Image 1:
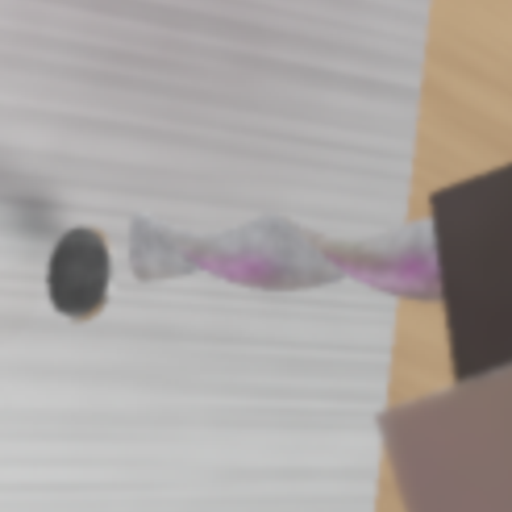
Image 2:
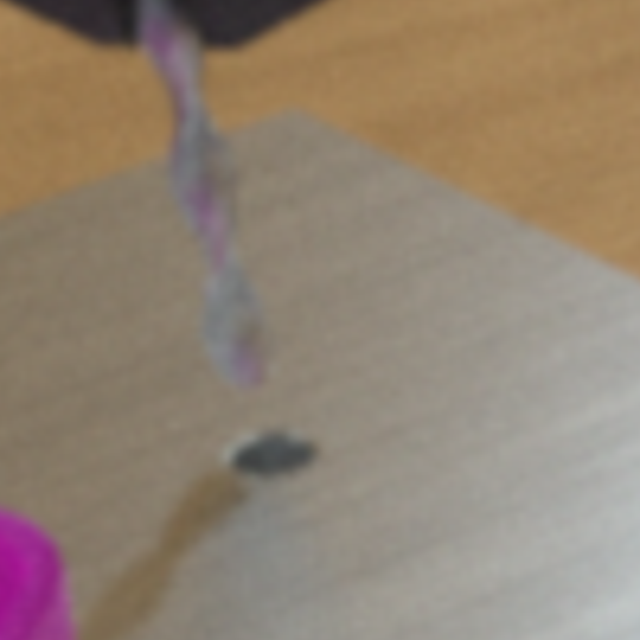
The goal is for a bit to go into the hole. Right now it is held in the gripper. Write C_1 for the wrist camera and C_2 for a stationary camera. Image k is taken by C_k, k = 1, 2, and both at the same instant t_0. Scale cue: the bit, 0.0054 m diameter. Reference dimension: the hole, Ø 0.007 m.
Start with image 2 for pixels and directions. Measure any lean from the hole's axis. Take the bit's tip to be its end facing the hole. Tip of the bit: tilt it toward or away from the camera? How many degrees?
Away, 5°
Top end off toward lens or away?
away
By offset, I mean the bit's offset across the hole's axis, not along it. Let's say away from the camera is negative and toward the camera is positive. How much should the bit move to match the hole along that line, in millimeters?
+2.7 mm
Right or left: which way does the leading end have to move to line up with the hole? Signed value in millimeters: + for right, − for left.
+1.5
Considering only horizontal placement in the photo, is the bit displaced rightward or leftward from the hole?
It's displaced leftward.
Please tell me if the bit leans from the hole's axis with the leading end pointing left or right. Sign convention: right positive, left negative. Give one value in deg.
+6
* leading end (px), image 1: (139, 246)
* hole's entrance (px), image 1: (82, 273)
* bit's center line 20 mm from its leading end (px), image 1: (348, 255)
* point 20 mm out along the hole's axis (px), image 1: (282, 323)
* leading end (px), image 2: (246, 379)
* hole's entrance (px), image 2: (272, 453)
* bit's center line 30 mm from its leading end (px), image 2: (171, 35)
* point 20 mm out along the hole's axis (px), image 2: (249, 230)
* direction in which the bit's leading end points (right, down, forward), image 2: [0.18, 0.93, 0.32]
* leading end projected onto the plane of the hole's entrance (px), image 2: (252, 440)
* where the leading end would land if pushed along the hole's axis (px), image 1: (88, 235)
